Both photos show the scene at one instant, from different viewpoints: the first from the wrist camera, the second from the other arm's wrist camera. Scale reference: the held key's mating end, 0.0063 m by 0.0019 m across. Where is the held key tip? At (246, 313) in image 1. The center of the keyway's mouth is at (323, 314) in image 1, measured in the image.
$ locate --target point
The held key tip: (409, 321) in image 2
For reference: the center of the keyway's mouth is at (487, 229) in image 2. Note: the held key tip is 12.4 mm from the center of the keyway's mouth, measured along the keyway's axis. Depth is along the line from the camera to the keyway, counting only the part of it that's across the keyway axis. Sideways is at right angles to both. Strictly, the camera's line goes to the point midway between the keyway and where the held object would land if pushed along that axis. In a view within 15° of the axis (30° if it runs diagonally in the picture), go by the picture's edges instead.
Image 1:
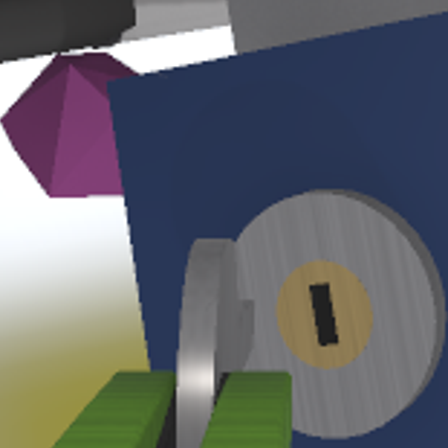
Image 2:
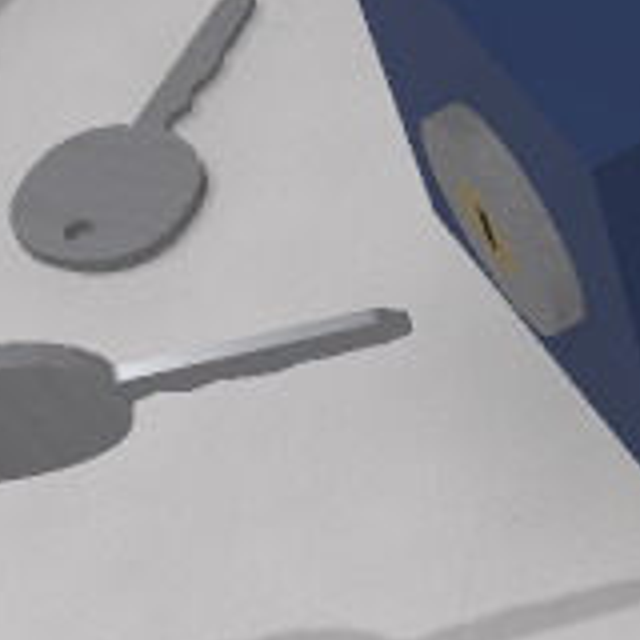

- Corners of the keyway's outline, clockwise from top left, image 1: (308, 285), (328, 282), (339, 343), (319, 346)
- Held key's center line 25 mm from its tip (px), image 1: (226, 353)
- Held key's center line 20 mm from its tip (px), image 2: (218, 365)
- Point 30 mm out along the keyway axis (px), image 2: (234, 366)
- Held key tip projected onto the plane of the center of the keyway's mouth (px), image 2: (510, 266)
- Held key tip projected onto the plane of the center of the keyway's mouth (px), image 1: (290, 292)
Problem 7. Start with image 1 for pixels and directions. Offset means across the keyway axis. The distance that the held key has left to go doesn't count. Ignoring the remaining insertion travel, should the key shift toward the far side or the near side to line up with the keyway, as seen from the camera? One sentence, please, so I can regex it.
It should shift toward the near side.
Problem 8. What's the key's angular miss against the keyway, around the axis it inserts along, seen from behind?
11 degrees clockwise
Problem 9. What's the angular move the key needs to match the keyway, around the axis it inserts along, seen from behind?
11 degrees counterclockwise
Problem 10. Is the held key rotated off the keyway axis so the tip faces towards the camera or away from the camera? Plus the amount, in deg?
20° away
